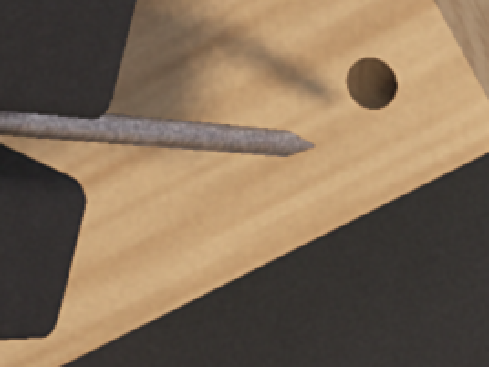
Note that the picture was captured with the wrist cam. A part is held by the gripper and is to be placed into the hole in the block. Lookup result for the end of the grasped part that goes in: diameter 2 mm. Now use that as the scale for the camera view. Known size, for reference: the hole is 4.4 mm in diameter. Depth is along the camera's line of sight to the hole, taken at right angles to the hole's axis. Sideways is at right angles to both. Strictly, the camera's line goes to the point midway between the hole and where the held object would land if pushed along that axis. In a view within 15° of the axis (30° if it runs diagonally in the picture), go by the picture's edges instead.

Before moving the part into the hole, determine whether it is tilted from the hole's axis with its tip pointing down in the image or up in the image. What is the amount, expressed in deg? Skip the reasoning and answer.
down, 24°

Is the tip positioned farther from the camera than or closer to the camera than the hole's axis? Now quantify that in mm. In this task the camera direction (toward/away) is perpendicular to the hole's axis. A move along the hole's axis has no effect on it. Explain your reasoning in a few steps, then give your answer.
Tip at [313, 146], hole at [371, 83]
Gap along the axis ≈ 13.1 mm
Pushed straight in, it lands at [370, 111]
Its miss has a component of 16.2 px farther from the camera
Scale that way ≈ 11.4 px/mm
Offset = 16.2 / 11.4 = 1.4 mm
So: farther, 1.4 mm

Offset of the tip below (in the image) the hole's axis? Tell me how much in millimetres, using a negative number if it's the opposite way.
1.9

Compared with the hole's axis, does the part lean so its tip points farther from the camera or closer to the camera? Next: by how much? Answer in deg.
closer, 13°
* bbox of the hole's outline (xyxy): [346, 57, 397, 109]
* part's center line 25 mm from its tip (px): [34, 122]
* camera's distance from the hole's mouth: 14.7 cm
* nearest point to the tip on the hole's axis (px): [315, 115]
